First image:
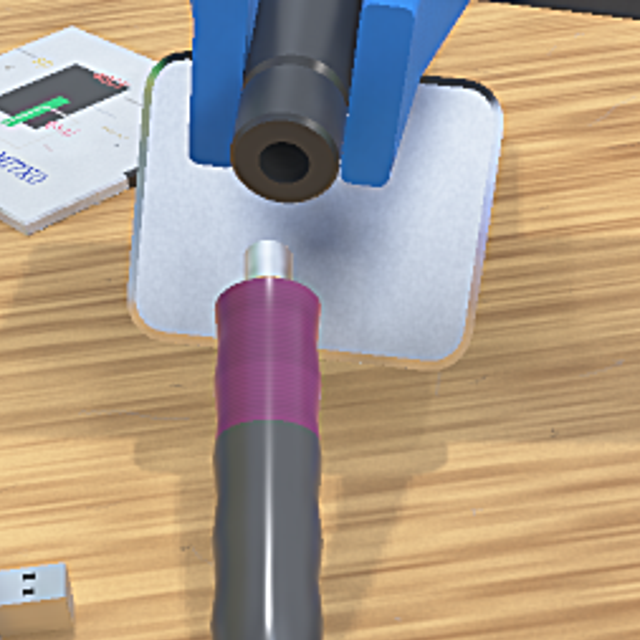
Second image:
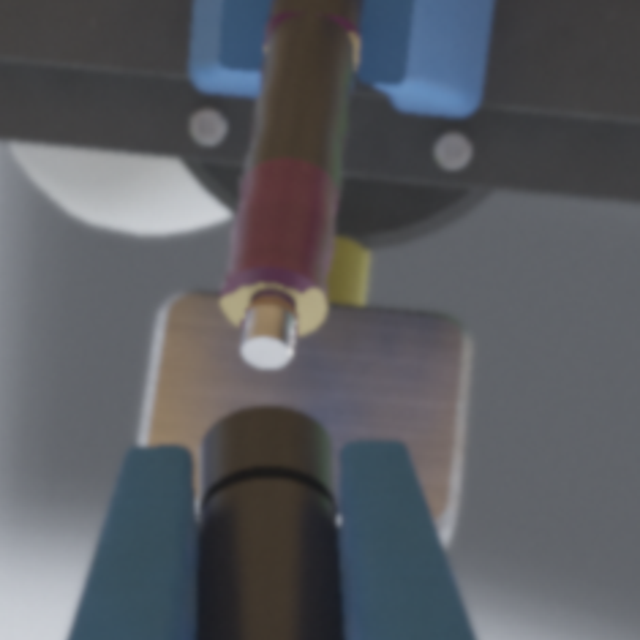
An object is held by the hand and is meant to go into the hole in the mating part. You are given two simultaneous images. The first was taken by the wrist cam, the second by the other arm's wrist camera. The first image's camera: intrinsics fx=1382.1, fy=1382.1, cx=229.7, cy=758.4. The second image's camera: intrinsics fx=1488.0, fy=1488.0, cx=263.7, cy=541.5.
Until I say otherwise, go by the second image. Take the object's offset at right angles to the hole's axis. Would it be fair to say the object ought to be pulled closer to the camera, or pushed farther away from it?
pulled

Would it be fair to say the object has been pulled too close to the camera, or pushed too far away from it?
pushed

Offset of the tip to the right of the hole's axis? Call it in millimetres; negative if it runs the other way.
+0.1

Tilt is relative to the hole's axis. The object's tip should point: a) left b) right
b

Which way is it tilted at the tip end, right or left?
left

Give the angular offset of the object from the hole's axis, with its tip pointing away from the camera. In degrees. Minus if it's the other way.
+9

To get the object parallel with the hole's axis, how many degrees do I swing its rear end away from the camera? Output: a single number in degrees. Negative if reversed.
+9
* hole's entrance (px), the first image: (284, 163)
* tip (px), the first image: (267, 254)
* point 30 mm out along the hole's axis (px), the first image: (232, 463)
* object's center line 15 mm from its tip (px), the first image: (267, 432)
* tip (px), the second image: (265, 353)
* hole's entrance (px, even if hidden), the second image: (266, 449)
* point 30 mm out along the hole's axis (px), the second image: (260, 183)
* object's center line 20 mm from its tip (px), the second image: (294, 160)
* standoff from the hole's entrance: 12.1 mm
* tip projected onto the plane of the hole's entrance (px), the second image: (268, 472)
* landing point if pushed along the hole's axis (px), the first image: (287, 140)
